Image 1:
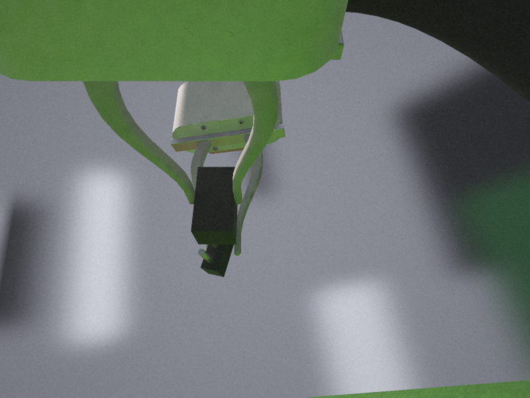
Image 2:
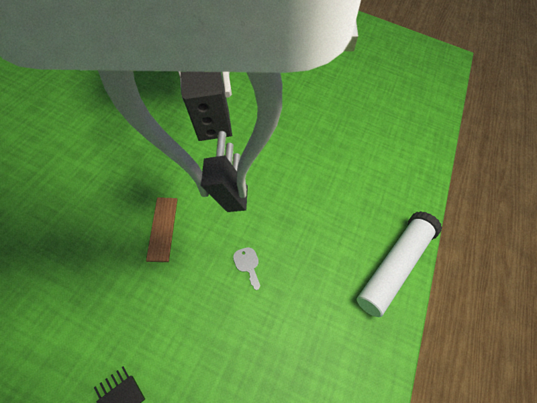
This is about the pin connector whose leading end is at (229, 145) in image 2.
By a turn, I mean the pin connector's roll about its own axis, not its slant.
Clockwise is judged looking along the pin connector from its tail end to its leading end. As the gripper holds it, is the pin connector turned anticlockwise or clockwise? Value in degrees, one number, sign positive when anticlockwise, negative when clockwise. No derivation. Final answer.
16.0

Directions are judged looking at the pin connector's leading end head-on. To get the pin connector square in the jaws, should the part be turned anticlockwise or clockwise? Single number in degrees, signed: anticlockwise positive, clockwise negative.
16.0

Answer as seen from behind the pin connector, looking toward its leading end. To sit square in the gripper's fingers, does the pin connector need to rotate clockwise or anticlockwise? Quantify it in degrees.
Clockwise, 16.0 deg

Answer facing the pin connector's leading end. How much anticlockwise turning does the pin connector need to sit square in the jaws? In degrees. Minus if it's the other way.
16.0
